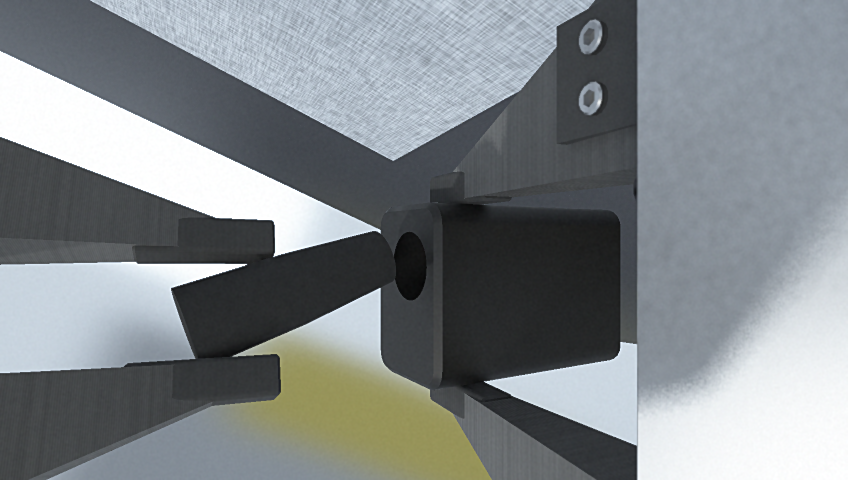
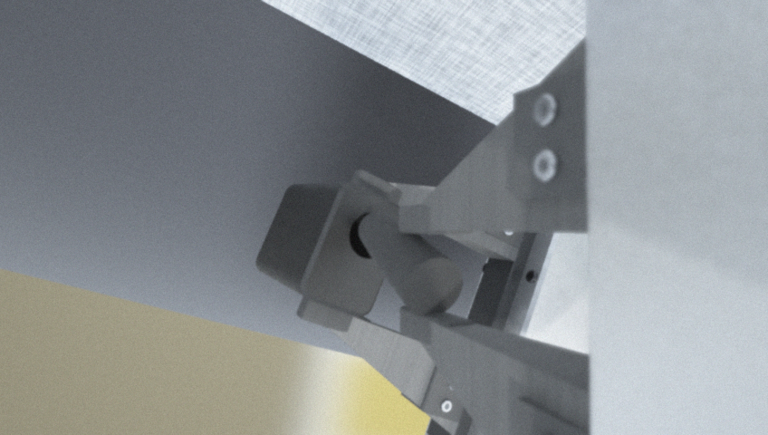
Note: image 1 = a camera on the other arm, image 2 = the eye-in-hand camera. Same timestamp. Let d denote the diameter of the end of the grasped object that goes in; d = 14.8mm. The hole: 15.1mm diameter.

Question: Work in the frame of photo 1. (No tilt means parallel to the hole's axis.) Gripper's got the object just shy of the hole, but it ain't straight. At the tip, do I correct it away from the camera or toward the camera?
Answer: Away
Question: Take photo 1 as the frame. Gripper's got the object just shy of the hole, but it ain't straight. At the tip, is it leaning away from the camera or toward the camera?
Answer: Toward
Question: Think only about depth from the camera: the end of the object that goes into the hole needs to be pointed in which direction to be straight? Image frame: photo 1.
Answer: Away from the camera
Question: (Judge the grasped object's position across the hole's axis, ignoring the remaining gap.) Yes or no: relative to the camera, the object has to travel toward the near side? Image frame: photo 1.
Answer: Yes
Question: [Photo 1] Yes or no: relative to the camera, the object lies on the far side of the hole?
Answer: Yes
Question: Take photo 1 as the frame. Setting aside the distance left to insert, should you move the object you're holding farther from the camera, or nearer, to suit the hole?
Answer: Nearer
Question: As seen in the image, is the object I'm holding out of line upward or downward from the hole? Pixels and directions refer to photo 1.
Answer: upward
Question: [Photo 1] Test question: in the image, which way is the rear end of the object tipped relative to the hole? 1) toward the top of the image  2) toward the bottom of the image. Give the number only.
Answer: 2
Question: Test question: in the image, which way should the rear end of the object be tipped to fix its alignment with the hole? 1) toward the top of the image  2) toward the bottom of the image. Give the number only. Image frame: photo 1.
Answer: 1
